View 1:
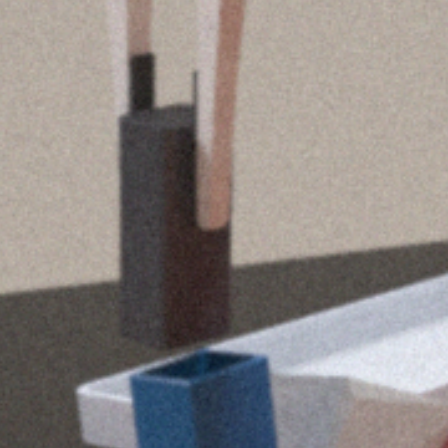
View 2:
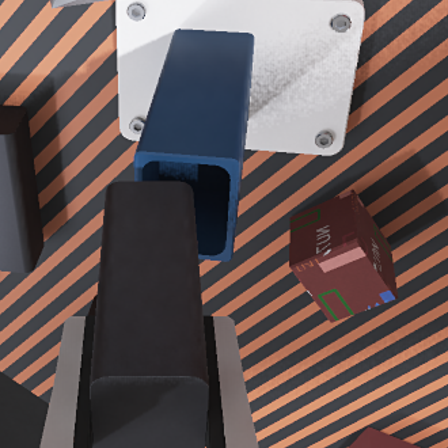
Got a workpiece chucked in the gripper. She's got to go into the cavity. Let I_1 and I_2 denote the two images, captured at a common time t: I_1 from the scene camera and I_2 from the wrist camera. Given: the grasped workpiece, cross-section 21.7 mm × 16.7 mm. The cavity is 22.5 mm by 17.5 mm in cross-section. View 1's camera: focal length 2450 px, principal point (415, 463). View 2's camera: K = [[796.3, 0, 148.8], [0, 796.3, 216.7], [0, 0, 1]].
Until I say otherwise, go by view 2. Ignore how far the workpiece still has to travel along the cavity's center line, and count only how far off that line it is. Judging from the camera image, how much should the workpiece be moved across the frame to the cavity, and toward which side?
6 mm toward the right

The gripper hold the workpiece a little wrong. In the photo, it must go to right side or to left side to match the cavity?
Right side

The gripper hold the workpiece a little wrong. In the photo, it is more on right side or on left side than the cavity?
Left side

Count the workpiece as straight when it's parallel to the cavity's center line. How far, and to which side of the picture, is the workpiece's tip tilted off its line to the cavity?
9° to the left

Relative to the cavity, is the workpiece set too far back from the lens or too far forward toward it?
Too far back from the lens, 1 mm.

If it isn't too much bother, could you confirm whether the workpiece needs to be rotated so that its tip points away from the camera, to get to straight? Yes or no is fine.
No

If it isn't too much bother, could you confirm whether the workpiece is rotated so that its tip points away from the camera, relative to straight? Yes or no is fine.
Yes

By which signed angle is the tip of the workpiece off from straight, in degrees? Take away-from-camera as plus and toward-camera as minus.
+2°
